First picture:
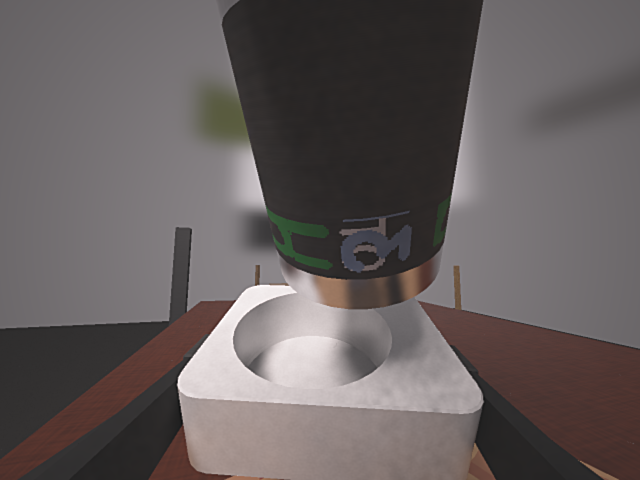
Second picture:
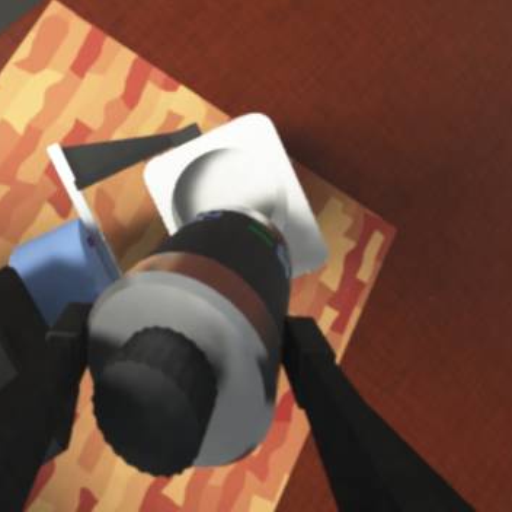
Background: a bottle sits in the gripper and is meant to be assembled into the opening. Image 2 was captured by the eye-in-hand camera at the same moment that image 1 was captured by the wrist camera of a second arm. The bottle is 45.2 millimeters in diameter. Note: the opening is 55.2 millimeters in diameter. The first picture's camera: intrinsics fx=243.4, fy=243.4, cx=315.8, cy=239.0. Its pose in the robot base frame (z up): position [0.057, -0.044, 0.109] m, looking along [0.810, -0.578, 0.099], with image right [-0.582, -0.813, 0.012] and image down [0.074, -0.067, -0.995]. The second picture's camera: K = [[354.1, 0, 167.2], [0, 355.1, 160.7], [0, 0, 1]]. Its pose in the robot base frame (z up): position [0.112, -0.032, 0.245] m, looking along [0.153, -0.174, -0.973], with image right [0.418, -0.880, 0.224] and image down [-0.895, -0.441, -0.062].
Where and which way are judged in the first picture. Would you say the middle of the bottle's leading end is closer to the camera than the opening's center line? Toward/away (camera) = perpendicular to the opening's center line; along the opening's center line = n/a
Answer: Yes
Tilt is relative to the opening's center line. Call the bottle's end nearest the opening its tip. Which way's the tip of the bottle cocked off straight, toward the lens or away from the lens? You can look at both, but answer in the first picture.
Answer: Away
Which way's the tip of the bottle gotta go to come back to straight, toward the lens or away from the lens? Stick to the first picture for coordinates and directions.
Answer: Toward
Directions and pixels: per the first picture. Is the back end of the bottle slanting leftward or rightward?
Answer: It slants leftward.
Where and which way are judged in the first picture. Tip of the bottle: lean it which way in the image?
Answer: Left
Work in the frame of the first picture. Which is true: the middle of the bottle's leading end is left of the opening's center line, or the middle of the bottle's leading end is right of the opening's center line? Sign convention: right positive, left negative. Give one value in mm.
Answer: 13.6
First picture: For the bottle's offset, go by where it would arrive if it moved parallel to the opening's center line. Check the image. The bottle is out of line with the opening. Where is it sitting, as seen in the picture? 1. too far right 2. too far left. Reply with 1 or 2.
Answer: 1
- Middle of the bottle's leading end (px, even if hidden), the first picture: [356, 258]
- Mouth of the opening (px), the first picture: [312, 325]
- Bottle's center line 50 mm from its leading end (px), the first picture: [346, 53]
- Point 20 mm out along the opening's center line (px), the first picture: [313, 274]
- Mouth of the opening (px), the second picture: [228, 205]
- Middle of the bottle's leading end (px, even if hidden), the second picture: [232, 259]
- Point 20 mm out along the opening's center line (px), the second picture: [233, 216]
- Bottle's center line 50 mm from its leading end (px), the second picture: [194, 327]
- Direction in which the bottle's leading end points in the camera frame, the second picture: [0.38, -0.11, 0.92]
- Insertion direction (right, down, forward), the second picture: [0.07, -0.10, 0.99]
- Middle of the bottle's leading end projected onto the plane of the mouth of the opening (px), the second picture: [226, 237]
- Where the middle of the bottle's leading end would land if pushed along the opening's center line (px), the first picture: [351, 340]
